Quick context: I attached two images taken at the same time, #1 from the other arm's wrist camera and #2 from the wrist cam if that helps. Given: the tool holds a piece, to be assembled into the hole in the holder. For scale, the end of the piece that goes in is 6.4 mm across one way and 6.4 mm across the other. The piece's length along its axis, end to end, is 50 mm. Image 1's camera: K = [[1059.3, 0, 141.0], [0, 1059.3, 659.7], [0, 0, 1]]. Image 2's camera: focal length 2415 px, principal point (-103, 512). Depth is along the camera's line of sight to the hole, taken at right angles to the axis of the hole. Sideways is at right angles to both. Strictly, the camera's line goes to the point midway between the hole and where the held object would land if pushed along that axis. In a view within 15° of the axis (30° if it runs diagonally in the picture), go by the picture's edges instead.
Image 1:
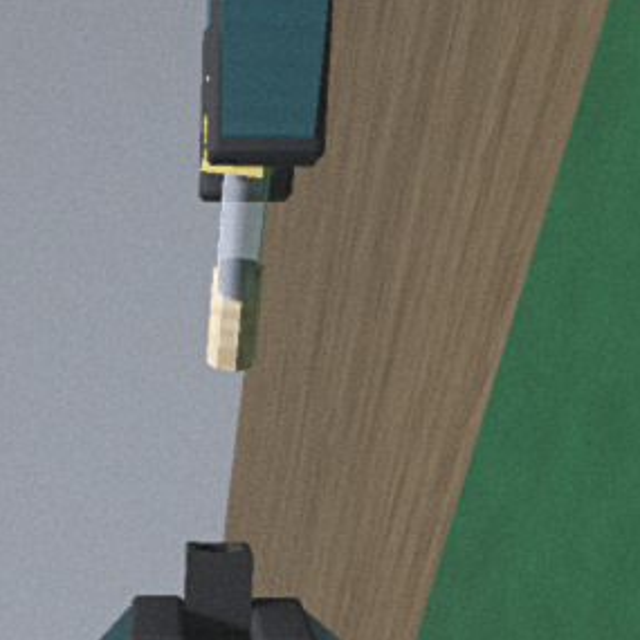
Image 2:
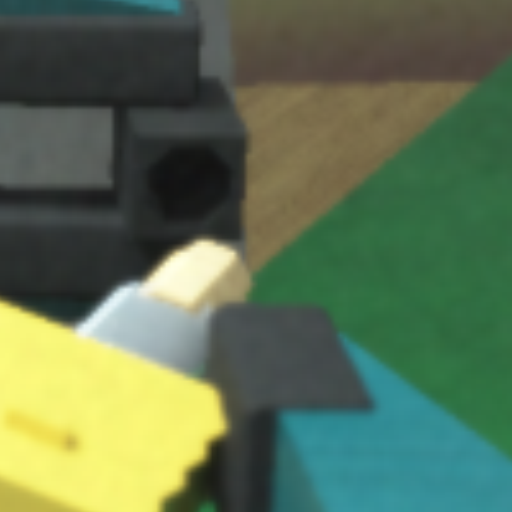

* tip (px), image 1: (231, 362)
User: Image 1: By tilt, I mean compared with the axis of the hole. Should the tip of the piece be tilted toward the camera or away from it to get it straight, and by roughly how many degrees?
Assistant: Toward the camera, 21.6°
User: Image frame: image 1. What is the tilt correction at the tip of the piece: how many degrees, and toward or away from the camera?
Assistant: 21.6° toward the camera
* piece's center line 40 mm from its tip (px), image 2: (37, 467)
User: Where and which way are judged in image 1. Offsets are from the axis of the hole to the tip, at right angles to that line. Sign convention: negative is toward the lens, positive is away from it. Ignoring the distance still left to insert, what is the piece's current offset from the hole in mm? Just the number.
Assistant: -1.0
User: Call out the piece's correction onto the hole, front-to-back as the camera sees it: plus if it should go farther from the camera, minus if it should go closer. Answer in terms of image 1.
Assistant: +1.0 mm
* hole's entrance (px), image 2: (188, 187)
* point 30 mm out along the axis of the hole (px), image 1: (225, 339)
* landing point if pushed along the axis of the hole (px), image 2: (176, 196)
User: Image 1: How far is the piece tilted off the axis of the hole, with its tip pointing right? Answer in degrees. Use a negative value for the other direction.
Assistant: -2.9
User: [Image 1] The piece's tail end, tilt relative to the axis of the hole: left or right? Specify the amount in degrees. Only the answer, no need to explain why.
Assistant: right, 2.9°
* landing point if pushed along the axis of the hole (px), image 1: (224, 548)
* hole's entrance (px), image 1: (218, 547)
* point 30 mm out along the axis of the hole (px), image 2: (229, 284)
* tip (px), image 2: (210, 283)
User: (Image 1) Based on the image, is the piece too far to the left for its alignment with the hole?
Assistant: No
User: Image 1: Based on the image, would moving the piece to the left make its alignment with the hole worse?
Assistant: No
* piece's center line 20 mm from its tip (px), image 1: (243, 216)
